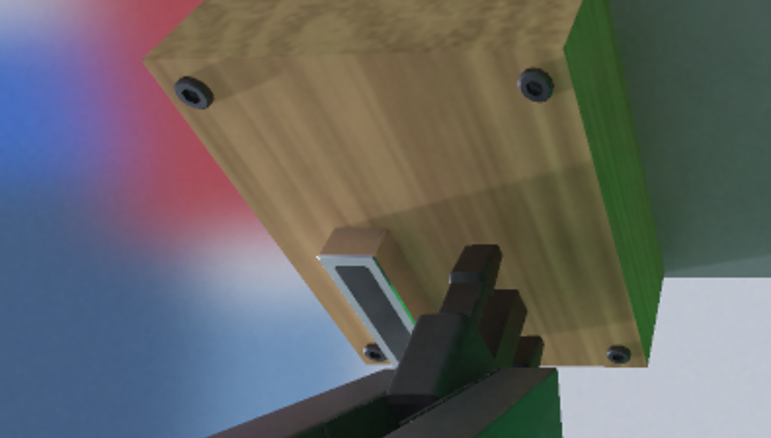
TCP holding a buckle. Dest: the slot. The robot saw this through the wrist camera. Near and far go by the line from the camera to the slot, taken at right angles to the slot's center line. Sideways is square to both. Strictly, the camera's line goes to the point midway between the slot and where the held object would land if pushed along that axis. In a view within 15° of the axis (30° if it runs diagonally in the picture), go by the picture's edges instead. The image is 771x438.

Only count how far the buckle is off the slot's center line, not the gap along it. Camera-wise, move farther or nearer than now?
Farther
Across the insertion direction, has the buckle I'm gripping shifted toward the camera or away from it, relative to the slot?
It has shifted toward the camera.
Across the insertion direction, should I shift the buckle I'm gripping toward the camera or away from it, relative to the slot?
I should shift it away from the camera.
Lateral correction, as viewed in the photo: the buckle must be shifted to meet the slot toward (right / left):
Left
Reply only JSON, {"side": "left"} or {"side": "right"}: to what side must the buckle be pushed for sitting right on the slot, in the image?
{"side": "left"}
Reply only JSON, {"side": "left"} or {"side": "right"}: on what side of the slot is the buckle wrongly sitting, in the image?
{"side": "right"}
